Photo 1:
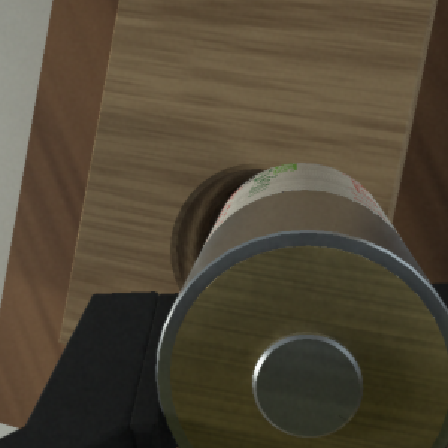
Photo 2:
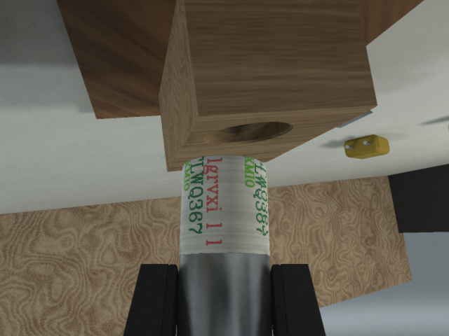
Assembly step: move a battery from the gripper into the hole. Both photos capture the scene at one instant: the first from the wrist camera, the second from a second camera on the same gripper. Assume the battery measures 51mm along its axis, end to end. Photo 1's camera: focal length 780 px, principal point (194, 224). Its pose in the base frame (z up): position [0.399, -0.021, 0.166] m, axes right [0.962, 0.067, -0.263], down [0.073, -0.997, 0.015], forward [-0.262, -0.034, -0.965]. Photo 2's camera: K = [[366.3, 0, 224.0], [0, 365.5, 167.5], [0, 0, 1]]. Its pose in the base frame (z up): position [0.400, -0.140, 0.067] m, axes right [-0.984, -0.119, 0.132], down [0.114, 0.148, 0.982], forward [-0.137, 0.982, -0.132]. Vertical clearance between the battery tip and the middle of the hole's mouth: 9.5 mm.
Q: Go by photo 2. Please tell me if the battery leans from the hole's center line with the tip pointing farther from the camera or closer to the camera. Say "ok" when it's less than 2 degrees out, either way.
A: farther
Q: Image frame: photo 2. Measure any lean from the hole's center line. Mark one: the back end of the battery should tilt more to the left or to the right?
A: right
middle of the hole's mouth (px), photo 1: (254, 251)
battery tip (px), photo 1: (300, 250)
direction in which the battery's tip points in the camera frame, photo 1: [0.12, -0.19, 0.97]
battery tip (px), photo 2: (224, 168)
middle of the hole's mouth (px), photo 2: (248, 134)
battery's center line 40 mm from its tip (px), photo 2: (224, 304)
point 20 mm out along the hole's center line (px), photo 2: (257, 197)
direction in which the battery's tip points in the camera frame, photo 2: [0.00, -0.95, 0.31]
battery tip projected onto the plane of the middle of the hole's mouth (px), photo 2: (220, 138)
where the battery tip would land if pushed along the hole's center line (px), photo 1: (308, 247)
